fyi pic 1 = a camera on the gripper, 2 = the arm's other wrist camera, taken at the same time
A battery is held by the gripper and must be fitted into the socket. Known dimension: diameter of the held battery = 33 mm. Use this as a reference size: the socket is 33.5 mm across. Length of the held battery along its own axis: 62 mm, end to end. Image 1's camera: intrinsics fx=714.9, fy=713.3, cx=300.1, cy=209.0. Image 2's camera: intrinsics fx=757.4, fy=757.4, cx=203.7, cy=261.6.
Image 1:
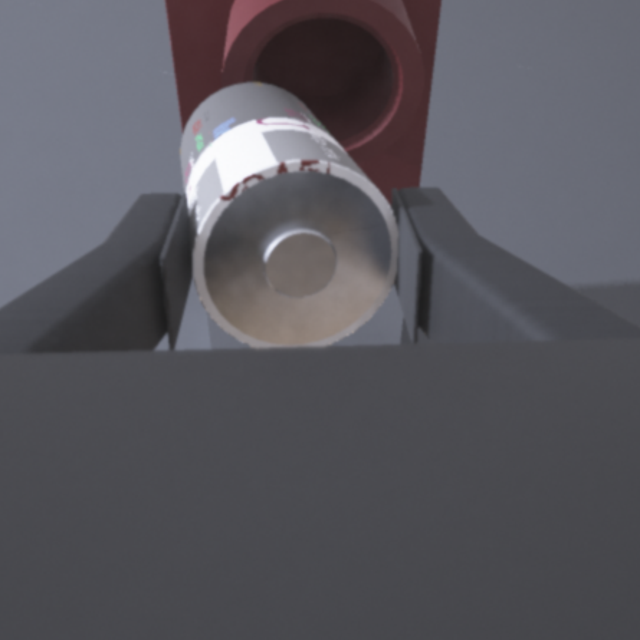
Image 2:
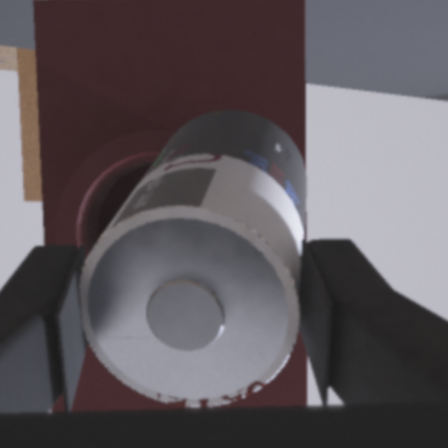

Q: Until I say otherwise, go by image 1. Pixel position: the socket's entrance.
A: [323, 88]
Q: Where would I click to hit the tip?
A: [252, 152]
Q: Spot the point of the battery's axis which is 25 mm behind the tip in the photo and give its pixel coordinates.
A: [267, 187]
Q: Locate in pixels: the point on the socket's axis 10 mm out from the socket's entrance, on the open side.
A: [325, 110]
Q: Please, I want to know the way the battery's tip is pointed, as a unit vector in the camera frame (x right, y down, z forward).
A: [-0.18, -0.35, 0.92]
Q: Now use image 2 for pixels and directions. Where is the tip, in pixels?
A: [231, 184]
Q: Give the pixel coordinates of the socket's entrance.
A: [157, 233]
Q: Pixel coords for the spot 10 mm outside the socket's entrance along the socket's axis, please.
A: [155, 236]
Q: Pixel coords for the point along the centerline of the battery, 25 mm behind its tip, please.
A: [217, 225]
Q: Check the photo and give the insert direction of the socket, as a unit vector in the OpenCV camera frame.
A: [-0.02, -0.11, 0.99]
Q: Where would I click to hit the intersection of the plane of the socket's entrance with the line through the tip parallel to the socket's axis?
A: [229, 184]
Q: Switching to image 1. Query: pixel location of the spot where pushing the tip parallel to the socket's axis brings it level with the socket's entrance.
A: [253, 130]
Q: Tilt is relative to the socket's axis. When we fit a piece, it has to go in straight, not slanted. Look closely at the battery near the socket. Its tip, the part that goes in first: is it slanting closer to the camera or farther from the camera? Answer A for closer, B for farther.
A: B
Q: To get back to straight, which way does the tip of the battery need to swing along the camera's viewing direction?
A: Toward the camera
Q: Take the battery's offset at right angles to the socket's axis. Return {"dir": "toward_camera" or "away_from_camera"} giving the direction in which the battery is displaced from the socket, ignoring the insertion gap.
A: {"dir": "away_from_camera"}
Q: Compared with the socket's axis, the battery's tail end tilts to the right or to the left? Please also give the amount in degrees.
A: right, 9°
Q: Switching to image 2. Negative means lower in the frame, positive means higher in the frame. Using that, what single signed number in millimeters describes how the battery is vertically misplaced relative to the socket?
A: +11.5 mm
